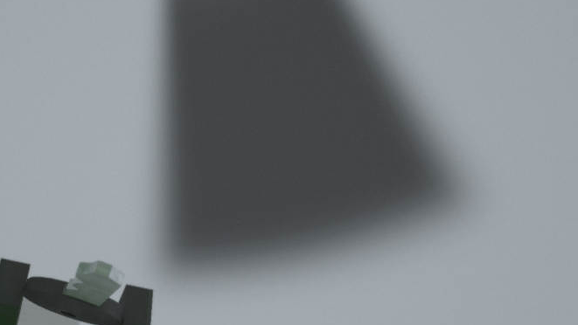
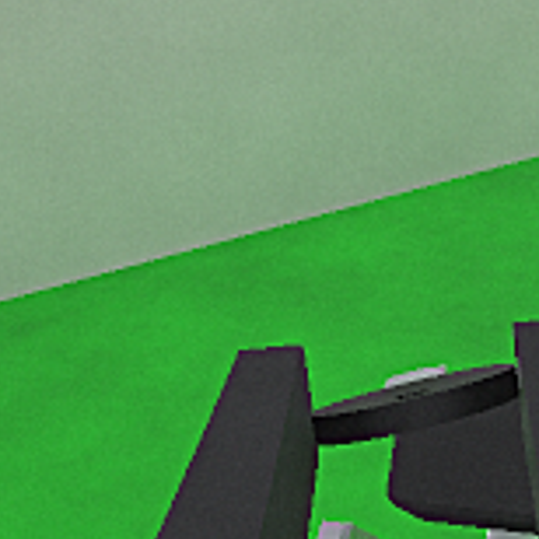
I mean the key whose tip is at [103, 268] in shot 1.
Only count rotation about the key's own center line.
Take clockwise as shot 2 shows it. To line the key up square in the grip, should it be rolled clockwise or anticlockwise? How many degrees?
clockwise, 8°
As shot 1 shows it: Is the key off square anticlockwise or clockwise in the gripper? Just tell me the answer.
clockwise
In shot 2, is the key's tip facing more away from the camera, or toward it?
away
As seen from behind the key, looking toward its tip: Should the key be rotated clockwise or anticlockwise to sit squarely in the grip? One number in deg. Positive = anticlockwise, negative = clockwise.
-8
